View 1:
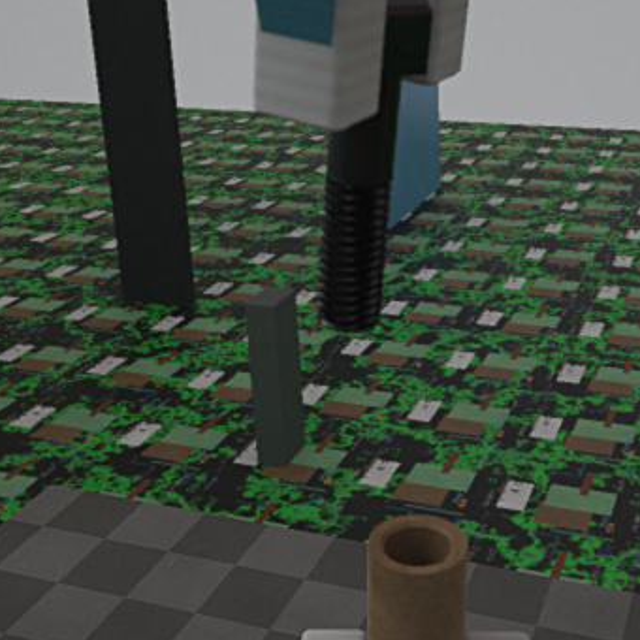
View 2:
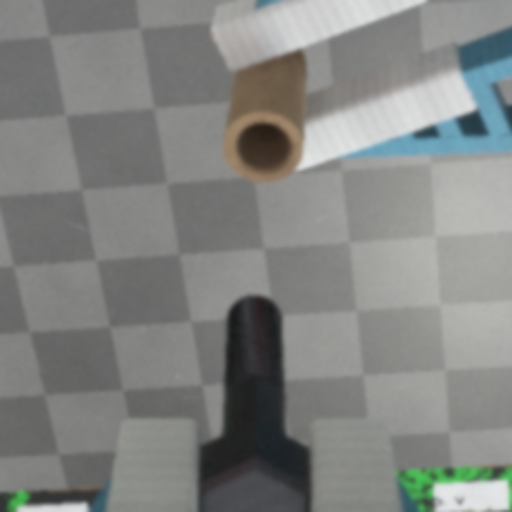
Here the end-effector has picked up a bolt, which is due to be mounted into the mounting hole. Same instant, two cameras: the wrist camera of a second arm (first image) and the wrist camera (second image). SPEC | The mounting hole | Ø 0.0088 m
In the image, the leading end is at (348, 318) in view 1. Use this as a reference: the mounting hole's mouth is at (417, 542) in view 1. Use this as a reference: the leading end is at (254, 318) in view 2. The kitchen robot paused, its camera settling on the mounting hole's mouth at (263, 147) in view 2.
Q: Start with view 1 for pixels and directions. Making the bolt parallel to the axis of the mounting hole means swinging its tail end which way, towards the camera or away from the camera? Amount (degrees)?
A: away, 6°
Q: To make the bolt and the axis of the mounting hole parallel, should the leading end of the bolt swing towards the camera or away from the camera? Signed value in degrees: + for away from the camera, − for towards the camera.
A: -6
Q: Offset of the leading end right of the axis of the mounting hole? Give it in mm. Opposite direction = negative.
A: -8.9
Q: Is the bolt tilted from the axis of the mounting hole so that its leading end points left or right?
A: left
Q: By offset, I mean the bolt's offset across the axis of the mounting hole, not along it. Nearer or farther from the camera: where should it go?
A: nearer
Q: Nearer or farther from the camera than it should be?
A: farther
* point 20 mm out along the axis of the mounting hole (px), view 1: (420, 402)
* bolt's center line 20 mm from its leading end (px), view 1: (360, 165)
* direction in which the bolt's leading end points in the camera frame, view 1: [-0.10, 0.91, 0.41]
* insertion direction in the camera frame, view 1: [-0.02, 0.95, 0.32]
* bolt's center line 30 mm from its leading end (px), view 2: (254, 461)
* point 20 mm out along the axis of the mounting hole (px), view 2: (256, 220)
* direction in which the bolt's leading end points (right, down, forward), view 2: [0.00, -0.26, 0.96]
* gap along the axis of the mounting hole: 29.2 mm
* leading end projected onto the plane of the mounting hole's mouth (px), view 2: (264, 200)
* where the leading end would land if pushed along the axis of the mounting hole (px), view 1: (349, 524)
